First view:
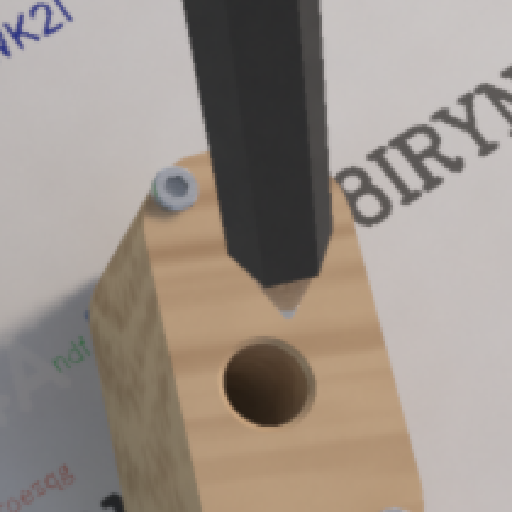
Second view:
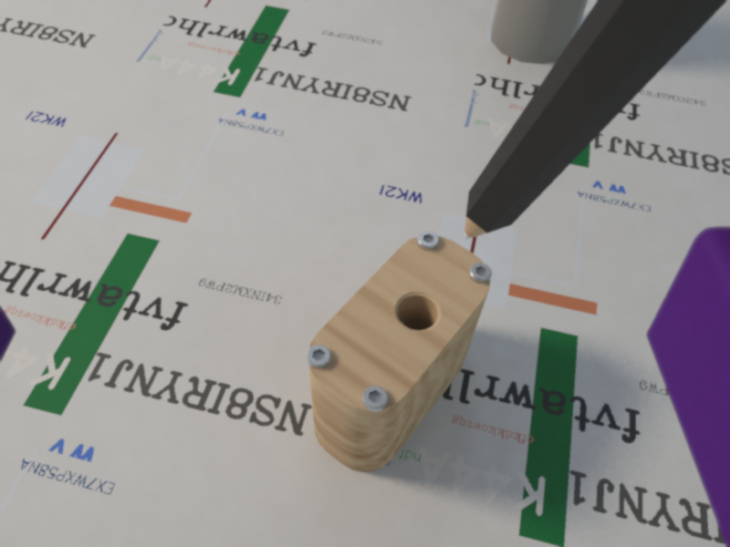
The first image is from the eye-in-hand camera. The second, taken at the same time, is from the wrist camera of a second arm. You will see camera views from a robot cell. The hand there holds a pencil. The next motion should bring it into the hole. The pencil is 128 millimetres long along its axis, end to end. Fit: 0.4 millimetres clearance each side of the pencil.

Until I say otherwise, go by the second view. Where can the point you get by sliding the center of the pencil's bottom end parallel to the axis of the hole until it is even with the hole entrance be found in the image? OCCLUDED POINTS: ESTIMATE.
[442, 327]
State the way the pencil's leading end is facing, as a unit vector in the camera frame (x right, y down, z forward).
[-0.12, 0.27, 0.96]
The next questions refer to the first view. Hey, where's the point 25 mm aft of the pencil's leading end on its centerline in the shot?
[276, 211]
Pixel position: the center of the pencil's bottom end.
[288, 314]
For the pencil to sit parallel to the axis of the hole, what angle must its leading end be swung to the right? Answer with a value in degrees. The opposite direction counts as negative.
-17
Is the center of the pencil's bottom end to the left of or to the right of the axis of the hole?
Left
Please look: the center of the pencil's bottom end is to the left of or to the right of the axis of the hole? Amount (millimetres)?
8.4 mm left
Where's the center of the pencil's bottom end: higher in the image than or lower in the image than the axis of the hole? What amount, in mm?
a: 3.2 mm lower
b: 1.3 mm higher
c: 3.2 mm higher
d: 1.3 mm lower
d
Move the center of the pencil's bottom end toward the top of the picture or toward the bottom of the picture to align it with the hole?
Up
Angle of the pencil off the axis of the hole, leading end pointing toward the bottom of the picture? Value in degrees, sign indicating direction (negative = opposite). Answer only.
10
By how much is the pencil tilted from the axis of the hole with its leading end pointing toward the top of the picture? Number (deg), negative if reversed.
-10
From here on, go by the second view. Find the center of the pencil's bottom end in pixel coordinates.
[466, 237]
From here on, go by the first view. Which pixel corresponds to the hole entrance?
[267, 383]
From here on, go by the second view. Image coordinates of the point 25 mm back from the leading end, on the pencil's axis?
[500, 194]
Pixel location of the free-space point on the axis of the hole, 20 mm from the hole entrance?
[425, 270]
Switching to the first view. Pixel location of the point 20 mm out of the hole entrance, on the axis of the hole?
[308, 348]
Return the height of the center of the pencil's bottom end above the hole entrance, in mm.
41.1
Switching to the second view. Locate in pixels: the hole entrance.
[417, 311]
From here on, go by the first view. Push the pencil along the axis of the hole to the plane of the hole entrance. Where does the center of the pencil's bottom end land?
[206, 392]
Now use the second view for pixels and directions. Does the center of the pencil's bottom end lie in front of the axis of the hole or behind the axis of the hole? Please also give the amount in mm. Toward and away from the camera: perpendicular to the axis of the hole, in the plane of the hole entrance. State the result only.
3.3 mm in front
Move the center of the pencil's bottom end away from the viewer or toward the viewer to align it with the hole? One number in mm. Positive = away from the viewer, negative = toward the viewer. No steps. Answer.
3.3
